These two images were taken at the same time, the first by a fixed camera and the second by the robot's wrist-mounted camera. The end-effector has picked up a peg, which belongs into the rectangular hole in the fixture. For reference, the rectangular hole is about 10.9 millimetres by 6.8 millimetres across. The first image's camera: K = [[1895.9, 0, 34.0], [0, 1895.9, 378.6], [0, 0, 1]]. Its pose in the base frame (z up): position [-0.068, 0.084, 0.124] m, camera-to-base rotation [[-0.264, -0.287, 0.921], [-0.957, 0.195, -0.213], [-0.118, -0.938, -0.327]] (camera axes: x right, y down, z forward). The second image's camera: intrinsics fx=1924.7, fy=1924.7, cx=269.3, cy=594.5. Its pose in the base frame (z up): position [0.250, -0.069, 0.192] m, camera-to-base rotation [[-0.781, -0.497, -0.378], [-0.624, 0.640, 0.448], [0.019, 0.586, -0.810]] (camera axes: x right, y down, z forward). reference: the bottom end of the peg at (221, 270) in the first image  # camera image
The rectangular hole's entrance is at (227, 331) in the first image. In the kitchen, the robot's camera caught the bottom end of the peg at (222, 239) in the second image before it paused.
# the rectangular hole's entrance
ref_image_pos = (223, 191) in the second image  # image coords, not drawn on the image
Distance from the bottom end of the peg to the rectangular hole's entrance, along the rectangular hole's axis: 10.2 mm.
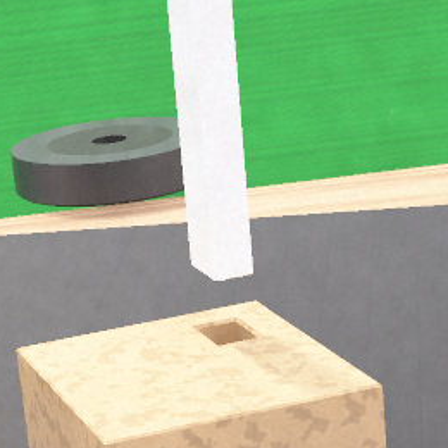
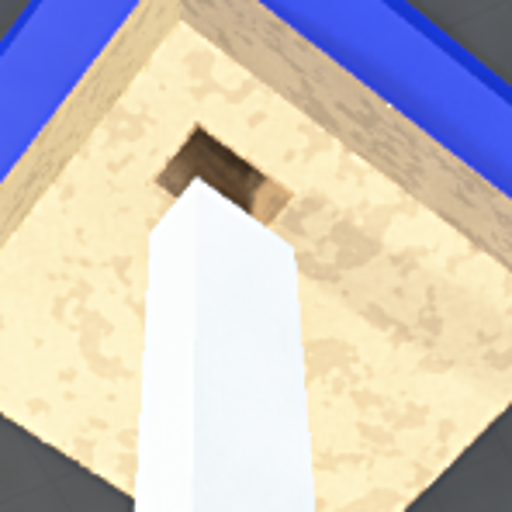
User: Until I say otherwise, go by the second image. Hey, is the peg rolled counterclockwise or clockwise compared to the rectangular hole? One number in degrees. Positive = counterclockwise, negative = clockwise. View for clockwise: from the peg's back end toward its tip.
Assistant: 0
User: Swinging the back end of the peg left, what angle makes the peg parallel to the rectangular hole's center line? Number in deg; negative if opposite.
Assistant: 0
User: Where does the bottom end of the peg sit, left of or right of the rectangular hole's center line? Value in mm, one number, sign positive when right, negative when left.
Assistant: -0.1
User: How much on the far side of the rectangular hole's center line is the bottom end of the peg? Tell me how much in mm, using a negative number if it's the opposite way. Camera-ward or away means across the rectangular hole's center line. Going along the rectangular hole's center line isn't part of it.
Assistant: -0.1
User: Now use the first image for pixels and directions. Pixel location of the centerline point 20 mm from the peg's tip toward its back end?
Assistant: (211, 147)
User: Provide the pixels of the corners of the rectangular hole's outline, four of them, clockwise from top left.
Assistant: (196, 326), (235, 318), (260, 336), (219, 344)
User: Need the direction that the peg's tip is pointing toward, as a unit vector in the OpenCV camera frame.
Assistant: [0.11, 0.94, 0.33]
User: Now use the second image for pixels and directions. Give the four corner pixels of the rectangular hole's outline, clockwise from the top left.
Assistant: (198, 128), (294, 198), (247, 252), (153, 184)
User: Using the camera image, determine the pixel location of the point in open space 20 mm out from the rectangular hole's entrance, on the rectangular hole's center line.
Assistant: (223, 292)
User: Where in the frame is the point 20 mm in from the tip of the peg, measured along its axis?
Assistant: (224, 351)
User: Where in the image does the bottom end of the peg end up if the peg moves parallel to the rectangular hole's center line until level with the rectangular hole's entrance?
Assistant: (222, 190)
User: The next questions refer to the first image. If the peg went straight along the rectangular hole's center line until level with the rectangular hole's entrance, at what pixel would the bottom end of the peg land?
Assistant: (227, 330)
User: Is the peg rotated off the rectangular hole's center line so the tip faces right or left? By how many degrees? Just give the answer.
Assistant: 0°
